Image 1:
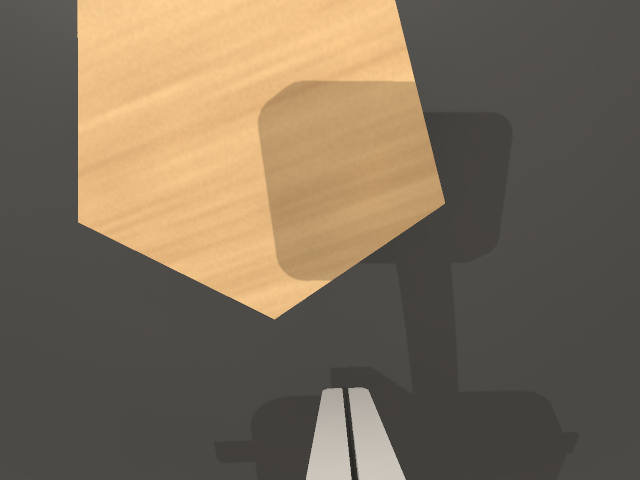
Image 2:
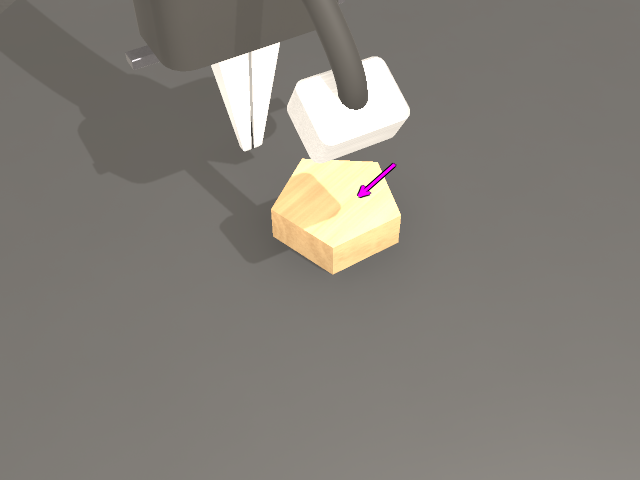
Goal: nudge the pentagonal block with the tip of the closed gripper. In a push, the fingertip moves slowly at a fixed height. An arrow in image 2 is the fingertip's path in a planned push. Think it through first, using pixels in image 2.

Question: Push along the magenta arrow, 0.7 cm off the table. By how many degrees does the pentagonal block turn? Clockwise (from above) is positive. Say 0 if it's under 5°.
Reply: Center of mass: [336, 211]
Path: [393, 165] to [359, 195]
The line of the push goes through the center of mass.
That leaves almost no lever to turn it.
Answer: 0
